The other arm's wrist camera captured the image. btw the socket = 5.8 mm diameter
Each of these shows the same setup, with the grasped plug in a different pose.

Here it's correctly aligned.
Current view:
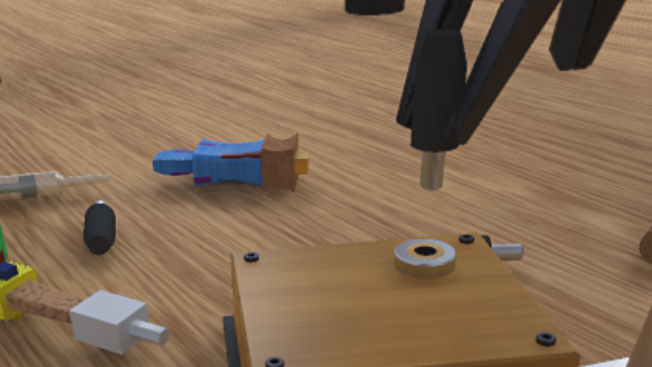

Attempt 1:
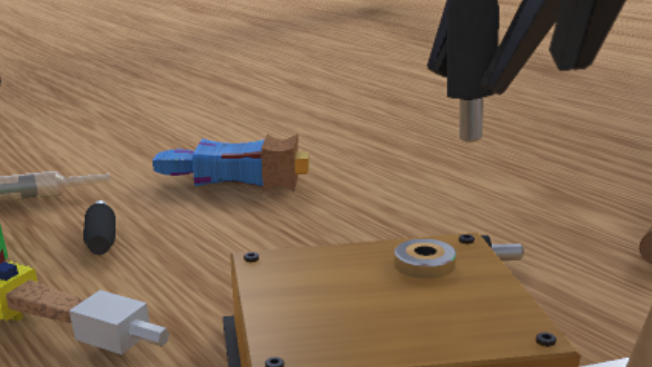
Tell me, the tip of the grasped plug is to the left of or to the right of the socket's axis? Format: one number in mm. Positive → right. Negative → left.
8.3
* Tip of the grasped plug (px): (470,140)
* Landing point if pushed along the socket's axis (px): (459,242)
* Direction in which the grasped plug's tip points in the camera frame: [0.12, 0.88, 0.46]

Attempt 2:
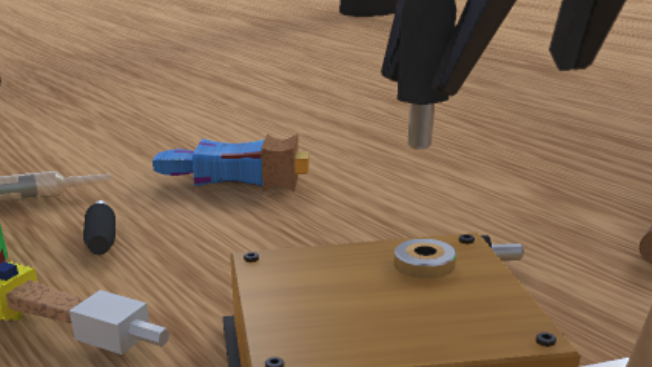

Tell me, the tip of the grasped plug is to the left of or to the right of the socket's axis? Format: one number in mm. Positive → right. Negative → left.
-3.4
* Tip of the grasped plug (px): (419,147)
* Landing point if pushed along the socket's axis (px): (410,263)
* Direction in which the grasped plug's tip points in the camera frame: [0.04, 0.87, 0.49]

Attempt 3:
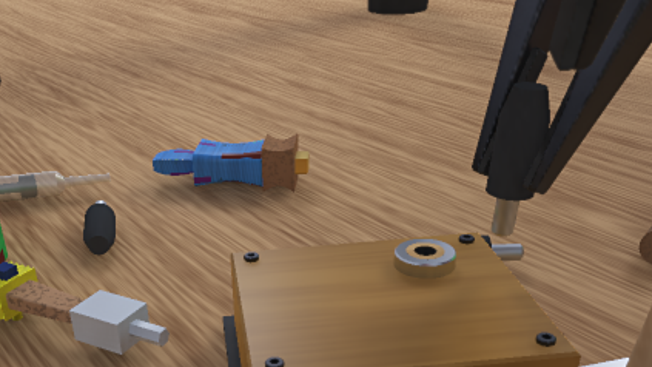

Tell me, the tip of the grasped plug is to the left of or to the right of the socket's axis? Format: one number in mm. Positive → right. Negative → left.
18.1
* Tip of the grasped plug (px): (501,233)
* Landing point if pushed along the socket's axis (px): (498,252)
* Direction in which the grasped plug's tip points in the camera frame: [0.00, 0.84, 0.54]

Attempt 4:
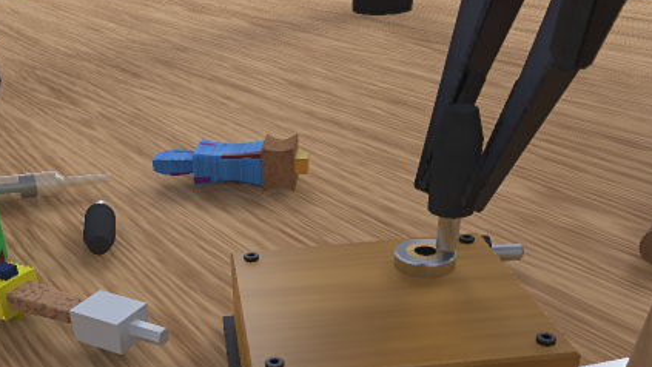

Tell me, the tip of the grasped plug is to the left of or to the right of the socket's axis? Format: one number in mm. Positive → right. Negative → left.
5.2
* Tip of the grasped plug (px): (446,249)
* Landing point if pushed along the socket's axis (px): (446,251)
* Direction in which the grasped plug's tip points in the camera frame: [0.04, 0.84, 0.54]

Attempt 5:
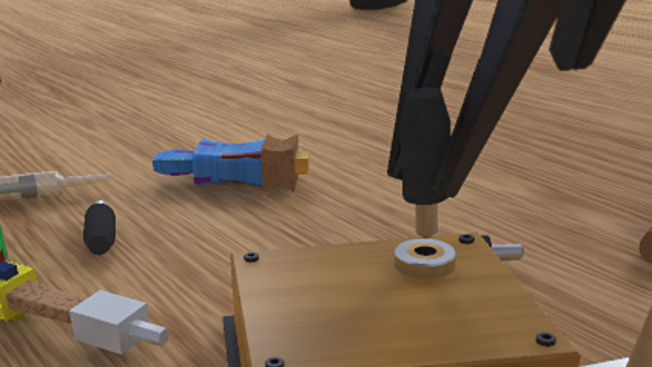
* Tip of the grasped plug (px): (426,234)
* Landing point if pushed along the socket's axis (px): (425,252)
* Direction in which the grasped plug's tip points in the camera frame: [0.15, 0.80, 0.58]

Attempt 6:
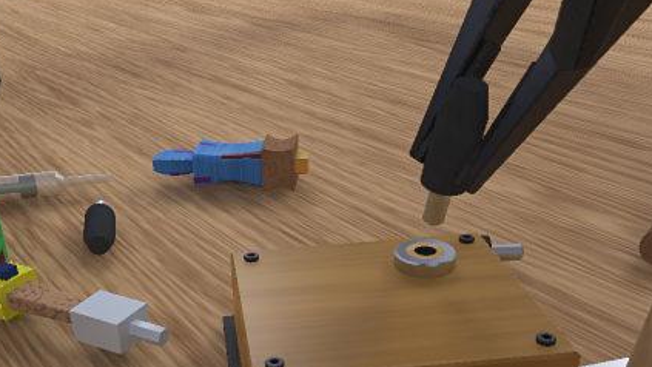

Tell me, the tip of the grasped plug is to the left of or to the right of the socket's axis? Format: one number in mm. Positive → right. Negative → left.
1.1
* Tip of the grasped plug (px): (432,221)
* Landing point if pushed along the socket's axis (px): (429,250)
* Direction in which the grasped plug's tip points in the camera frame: [-0.08, 0.74, 0.67]

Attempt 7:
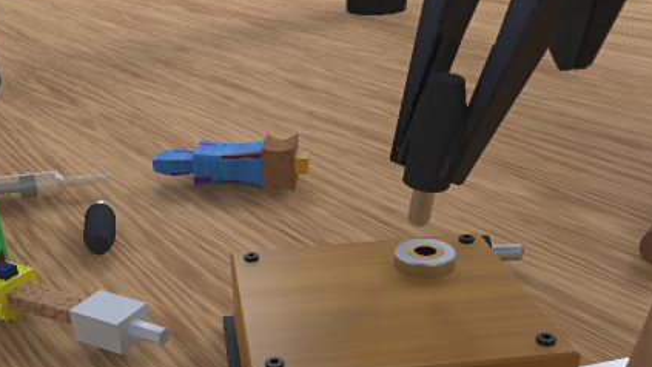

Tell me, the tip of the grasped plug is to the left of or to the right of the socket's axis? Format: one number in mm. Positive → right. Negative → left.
-2.5
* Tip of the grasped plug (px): (417,223)
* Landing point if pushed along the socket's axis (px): (415,254)
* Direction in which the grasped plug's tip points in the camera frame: [-0.05, 0.80, 0.60]
